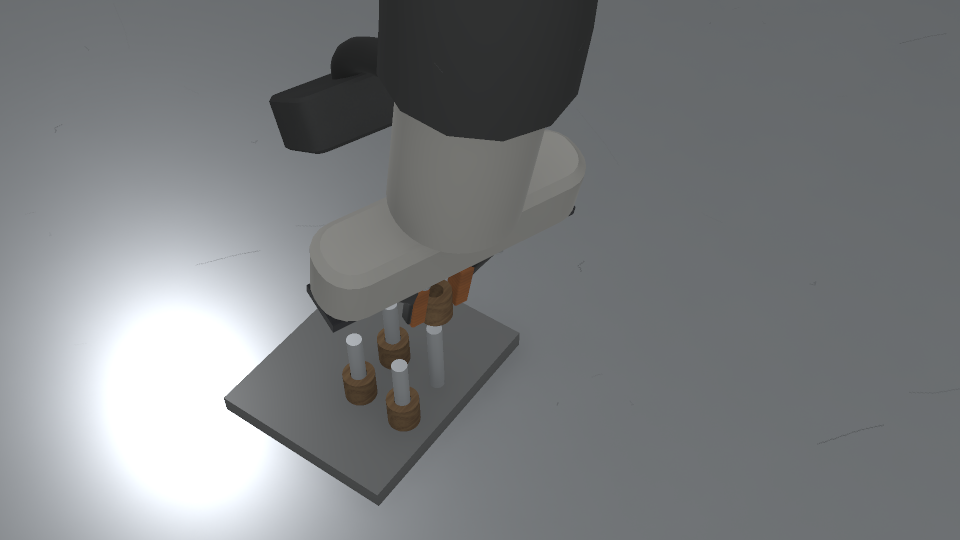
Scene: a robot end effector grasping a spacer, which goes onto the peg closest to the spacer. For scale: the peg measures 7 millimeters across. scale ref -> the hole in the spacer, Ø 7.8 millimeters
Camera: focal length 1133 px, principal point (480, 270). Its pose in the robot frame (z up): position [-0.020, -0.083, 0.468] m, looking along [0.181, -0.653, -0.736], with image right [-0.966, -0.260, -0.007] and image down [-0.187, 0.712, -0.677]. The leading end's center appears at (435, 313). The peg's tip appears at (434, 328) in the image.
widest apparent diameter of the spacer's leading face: 34 px
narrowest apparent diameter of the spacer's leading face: 26 px
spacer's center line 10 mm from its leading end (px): (435, 298)
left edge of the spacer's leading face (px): (418, 314)
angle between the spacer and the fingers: 14 degrees
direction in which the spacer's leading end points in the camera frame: [0.01, 0.68, 0.74]
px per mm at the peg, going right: 2.3
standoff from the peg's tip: 11.9 mm
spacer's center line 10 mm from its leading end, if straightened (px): (435, 298)
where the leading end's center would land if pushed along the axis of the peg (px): (436, 331)
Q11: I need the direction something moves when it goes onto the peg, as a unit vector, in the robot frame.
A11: [0.00, 0.00, -1.00]
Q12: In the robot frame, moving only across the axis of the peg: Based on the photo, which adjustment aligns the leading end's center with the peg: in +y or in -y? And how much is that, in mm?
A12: -y, 1.1 mm
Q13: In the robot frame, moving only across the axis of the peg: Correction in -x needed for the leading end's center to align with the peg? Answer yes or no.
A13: no
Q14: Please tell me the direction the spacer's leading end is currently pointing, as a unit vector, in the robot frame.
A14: [0.00, 0.00, -1.00]
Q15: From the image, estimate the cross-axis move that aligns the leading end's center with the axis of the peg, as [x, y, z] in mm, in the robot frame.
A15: [1.6, -1.1, 0.0]
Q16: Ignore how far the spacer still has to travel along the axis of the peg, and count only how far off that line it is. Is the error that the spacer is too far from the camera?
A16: No
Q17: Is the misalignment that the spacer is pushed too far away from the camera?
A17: No
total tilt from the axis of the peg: 0 degrees
